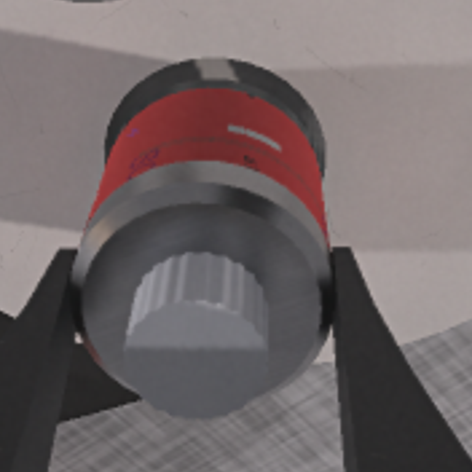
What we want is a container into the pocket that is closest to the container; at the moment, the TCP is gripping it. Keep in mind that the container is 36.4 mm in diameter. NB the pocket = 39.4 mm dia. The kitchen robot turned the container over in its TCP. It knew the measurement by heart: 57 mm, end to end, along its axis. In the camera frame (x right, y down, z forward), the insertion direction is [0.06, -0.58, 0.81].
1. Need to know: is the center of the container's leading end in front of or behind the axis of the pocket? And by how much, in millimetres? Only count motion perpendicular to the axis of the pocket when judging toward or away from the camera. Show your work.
Leading end at (213, 175), pocket at (214, 160)
Gap along the axis ≈ 3.6 mm
Pushed straight in, it lands at (214, 164)
Its miss has a component of 3.9 px away from the viewer
Scale that way ≈ 4.88 px/mm
Offset = 3.9 / 4.88 = 0.8 mm
Answer: behind, 0.8 mm
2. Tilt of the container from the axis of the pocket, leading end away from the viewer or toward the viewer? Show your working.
If it were straight, the container would be seen about 31° from end-on
It's seen about 24° from end-on
Its back end leans 31 - 24 = 7° toward the viewer, so its leading end points away from the viewer
Answer: away
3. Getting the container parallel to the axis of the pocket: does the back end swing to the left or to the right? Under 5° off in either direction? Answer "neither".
neither
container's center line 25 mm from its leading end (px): (207, 242)
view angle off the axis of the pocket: 30°
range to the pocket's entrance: 17.7 cm
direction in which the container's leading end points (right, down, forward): [0.06, -0.47, 0.88]
